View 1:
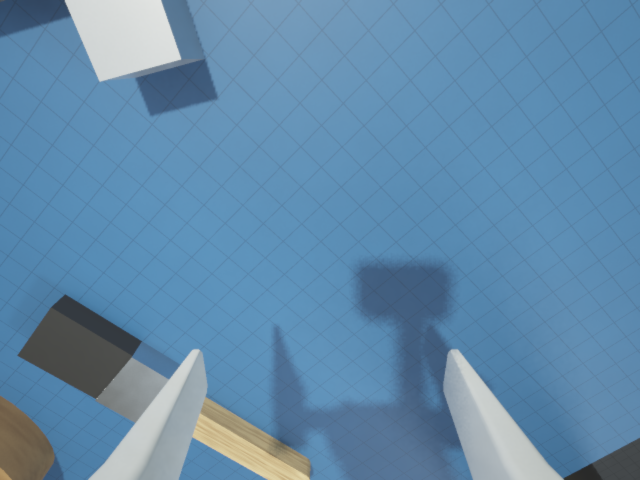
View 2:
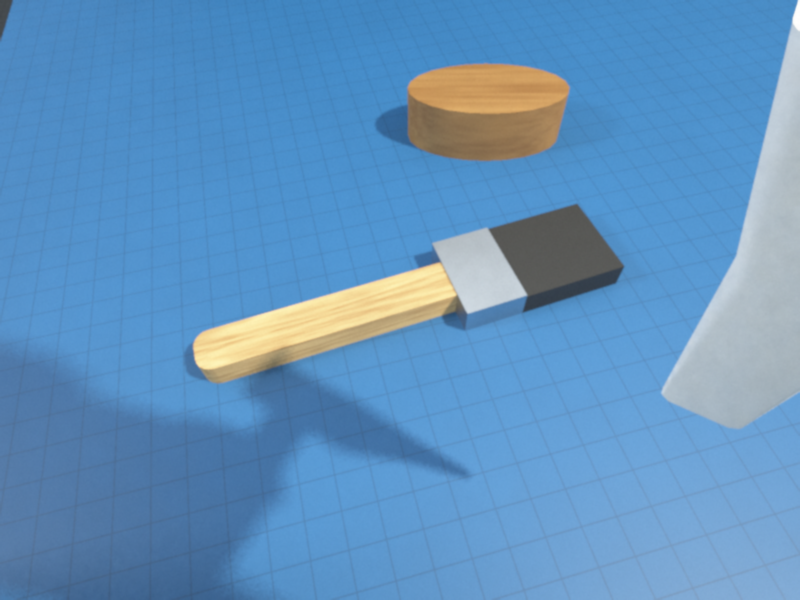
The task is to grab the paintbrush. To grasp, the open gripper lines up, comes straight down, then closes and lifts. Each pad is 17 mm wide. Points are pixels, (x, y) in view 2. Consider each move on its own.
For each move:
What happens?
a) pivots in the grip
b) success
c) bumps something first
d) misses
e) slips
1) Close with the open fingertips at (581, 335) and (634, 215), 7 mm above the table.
e
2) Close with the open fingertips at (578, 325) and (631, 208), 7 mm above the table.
e
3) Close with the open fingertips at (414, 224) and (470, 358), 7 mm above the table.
b
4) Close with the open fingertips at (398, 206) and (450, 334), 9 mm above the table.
b
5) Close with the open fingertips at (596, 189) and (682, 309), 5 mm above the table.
d
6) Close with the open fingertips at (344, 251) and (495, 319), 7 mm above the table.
c
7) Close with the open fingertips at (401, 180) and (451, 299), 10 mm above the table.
c
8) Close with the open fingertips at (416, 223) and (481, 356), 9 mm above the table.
b
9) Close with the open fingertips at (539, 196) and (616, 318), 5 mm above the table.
b
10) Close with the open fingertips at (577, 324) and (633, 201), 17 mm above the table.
d
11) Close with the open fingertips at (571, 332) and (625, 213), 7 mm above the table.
e
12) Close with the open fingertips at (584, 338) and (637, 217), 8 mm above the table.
e
